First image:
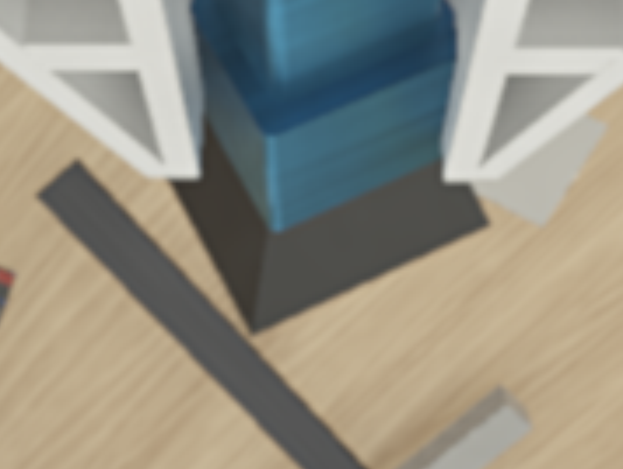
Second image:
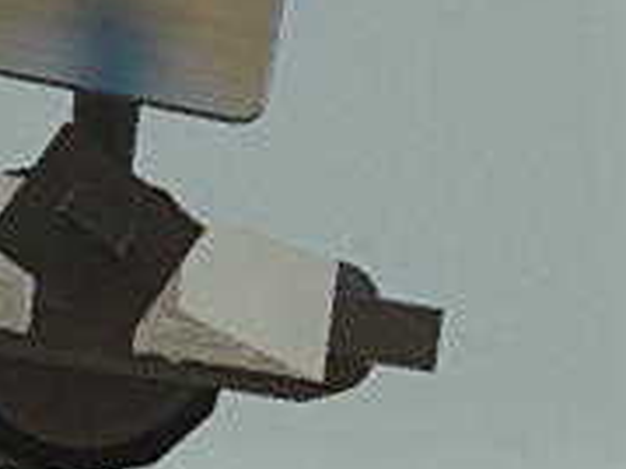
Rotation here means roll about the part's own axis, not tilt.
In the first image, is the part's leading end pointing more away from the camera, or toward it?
Away
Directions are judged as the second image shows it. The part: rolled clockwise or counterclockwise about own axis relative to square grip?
Clockwise
